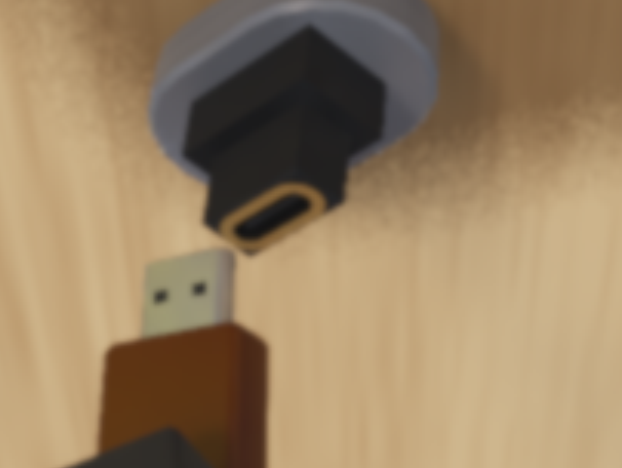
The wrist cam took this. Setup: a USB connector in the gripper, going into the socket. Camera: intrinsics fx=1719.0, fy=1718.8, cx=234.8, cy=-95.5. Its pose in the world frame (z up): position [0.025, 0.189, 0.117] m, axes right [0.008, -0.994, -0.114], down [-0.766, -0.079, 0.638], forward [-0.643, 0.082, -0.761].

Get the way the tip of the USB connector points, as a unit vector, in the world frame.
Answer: [0.27, 0.08, -0.96]
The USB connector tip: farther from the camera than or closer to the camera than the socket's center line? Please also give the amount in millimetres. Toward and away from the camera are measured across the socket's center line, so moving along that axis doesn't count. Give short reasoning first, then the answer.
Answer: Tip at (190, 258), socket at (272, 217)
Gap along the axis ≈ 8.7 mm
Pushed straight in, it lands at (204, 176)
Its miss has a component of 30.9 px closer to the camera
Scale that way ≈ 7.69 px/mm
Offset = 30.9 / 7.69 = 4.0 mm
Answer: 4.0 mm closer
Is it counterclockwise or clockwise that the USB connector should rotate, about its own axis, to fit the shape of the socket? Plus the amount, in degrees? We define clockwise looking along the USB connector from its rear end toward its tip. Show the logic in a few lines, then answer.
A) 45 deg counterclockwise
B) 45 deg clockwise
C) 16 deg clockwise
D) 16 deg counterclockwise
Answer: Across its tip, its midline runs from (148, 267) to (233, 249)
Matched to the socket, that would run from (157, 272) to (224, 244)
So it's rolled about 16° clockwise
Answer: D
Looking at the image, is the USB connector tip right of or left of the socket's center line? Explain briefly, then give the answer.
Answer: Tip at (190, 258), socket at (272, 217)
Gap along the axis ≈ 8.7 mm
Pushed straight in, it lands at (204, 176)
Its miss has a component of 73.0 px left
Scale that way ≈ 11.78 px/mm
Offset = 73.0 / 11.78 = 6.2 mm
Answer: Left
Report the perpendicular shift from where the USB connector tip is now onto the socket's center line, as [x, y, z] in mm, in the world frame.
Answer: [-4.5, -5.8, 0.0]
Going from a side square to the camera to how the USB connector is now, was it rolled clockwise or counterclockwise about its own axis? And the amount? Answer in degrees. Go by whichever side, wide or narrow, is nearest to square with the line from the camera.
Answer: 34 deg counterclockwise
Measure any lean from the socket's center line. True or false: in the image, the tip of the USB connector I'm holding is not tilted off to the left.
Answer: False
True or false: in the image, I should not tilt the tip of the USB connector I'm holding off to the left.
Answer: True
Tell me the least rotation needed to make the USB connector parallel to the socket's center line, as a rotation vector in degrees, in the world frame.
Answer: [-5, 16, 0]
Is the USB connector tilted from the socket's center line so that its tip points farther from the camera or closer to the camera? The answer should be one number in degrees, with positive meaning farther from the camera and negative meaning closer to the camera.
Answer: -15
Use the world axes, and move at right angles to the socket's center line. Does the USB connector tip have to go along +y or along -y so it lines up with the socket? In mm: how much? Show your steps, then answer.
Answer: Move right ≈ 6.2 mm, along [-0.09, -1.00, 0.00]
Move farther from the camera ≈ 4.0 mm, along [-1.00, 0.09, 0.00]
y: 6.2 × -1.0 + 4.0 × 0.09 = -5.8 mm
Answer: 5.8 mm -y
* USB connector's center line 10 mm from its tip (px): (184, 380)
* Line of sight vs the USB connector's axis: 67 deg
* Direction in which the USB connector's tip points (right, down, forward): [0.03, -0.83, 0.56]
